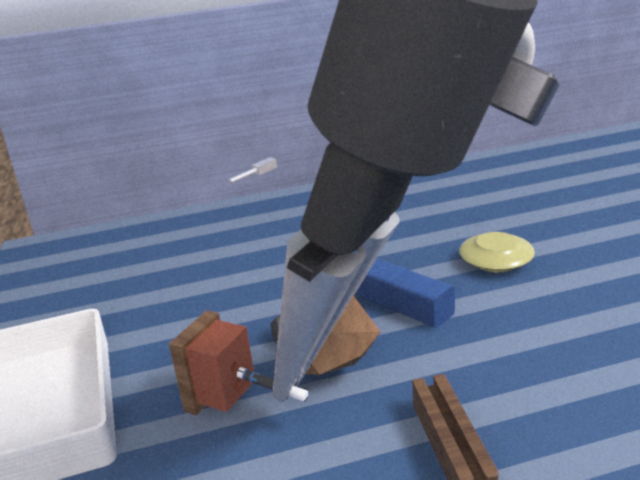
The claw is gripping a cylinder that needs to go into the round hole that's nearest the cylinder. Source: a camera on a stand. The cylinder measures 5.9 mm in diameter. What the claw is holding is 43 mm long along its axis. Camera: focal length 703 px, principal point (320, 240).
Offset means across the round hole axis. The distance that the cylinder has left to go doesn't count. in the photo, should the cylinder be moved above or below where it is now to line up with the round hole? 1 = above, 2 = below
1
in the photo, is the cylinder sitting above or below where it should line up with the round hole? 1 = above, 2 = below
2
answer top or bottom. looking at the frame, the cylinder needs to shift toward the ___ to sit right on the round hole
top
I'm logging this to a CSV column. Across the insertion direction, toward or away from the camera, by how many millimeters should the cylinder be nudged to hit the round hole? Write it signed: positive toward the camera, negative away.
3
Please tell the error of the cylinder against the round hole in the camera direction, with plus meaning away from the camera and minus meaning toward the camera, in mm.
+3 mm
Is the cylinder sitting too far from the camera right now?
Yes
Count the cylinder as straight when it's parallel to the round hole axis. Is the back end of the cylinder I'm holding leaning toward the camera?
No.
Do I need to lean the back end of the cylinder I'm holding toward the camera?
Yes.
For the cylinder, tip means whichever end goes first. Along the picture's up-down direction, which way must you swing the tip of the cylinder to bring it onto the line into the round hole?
Downward
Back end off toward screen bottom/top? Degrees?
Toward screen bottom, 4.1°
